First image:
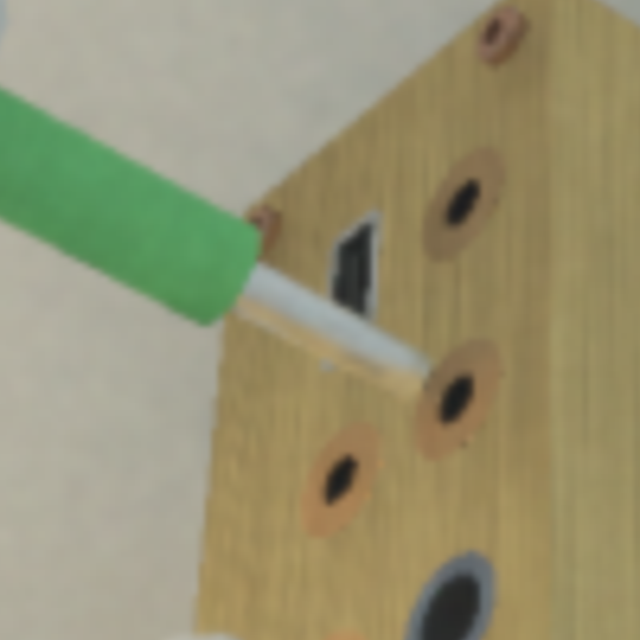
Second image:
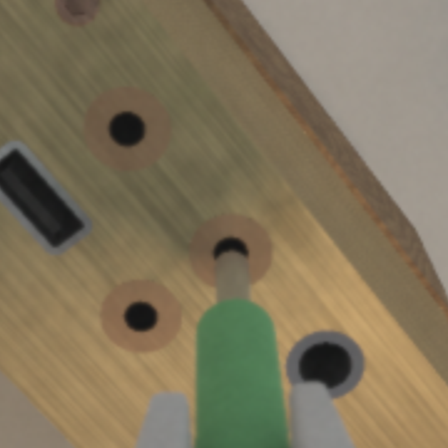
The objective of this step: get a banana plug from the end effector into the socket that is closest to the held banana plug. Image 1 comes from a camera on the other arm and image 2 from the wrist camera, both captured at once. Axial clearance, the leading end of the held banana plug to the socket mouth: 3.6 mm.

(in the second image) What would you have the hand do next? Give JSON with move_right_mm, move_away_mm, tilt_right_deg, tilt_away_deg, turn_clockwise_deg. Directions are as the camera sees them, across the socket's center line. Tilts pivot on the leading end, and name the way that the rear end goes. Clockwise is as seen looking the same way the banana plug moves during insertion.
{"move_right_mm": 0.0, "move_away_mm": -0.1, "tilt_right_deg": 0, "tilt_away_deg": 0, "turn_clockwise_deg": 0}
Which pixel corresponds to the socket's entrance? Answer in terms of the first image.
x=456, y=398
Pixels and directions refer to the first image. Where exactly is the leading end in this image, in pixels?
x=419, y=379
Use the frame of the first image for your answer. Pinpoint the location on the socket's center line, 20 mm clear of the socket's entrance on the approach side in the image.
x=242, y=283
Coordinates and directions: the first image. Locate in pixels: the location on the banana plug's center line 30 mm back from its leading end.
x=87, y=200
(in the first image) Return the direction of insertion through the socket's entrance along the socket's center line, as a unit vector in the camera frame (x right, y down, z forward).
[0.83, 0.42, 0.38]
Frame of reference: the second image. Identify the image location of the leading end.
x=231, y=265
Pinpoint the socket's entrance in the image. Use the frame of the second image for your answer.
x=230, y=253
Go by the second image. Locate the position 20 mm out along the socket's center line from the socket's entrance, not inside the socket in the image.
x=235, y=327
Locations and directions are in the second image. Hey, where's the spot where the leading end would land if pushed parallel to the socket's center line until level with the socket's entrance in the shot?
x=230, y=253
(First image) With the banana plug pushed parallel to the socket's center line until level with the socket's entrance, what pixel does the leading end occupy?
x=456, y=399
